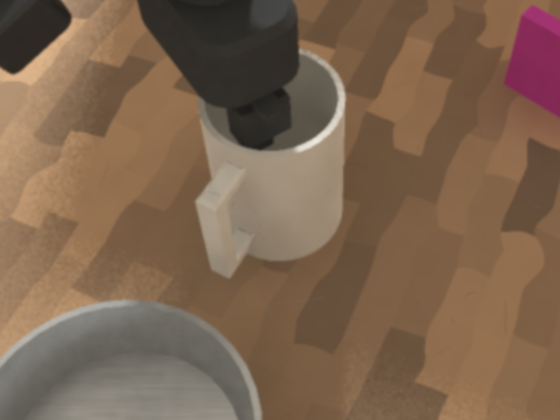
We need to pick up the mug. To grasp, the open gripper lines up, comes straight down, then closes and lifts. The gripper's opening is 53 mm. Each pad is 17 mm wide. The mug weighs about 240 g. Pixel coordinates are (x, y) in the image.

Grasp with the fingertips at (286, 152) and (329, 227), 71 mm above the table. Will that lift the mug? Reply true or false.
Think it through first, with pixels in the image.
Way in: clear.
The fingers overlap it by 32 mm from their tips.
Width at the pads: 5 mm
Once gripped, the pads press on it about 5° from head-on.
Weight: about 240 g
Center of mass: (271, 172), 33 mm horizontally from the middle of where it's gripped
The pads can hold that.
Answer: true
